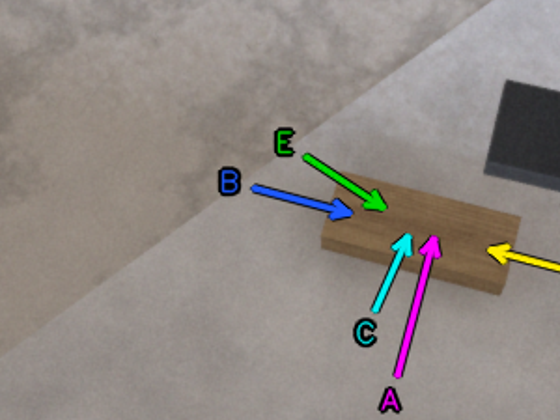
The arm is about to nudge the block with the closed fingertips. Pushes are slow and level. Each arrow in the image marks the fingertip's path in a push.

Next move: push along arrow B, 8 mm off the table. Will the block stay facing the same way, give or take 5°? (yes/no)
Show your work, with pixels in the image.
The push goes from (254, 188) to (348, 213).
In the image, it goes mostly right.
The center of mass is at (419, 232).
The push's line passes through the center of mass.
Pushing right, through the center of mass, slides it with almost no turn.
Answer: yes
